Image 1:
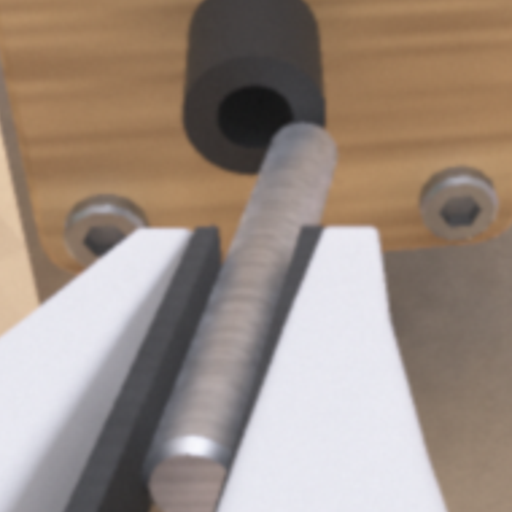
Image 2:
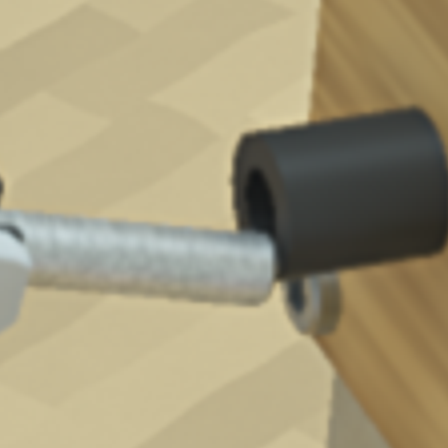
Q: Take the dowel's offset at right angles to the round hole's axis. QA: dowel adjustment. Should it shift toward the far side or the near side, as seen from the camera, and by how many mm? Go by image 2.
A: Far side, 1 mm
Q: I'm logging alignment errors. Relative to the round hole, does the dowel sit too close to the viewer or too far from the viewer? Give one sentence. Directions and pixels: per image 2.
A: It sits too close to the viewer.
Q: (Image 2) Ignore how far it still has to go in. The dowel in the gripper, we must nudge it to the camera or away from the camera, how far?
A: Away from the camera, 1 mm.
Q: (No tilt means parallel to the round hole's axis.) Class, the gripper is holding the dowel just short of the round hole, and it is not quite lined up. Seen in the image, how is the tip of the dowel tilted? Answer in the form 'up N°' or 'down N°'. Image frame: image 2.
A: down 14°
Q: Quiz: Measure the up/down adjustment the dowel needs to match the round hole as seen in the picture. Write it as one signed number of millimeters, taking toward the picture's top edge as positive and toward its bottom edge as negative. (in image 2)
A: +4 mm
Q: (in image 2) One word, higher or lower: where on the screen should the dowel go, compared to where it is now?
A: higher
